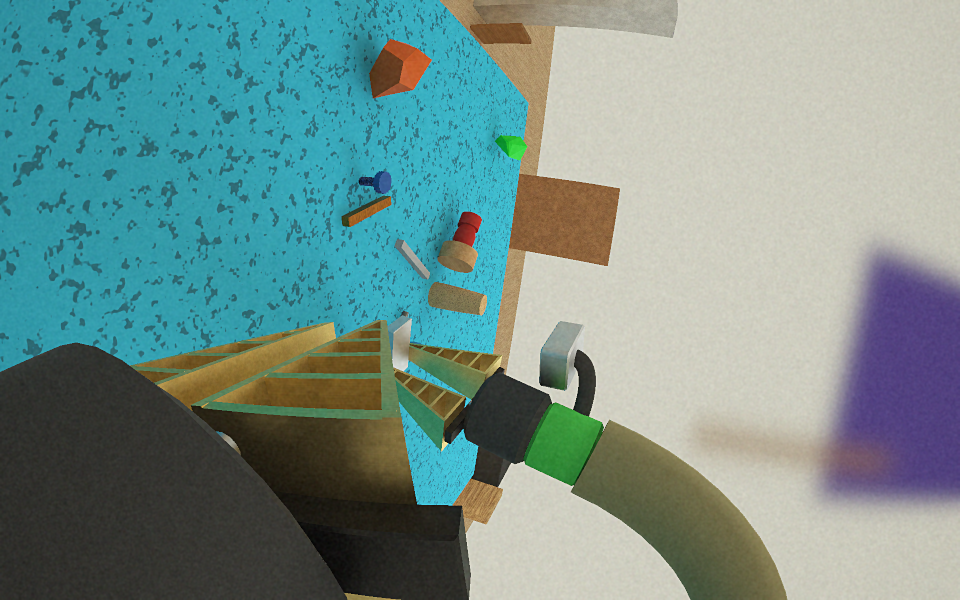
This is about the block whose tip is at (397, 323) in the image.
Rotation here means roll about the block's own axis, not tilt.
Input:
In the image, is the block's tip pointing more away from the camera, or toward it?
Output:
toward
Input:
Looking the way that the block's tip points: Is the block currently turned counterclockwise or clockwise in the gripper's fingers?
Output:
clockwise
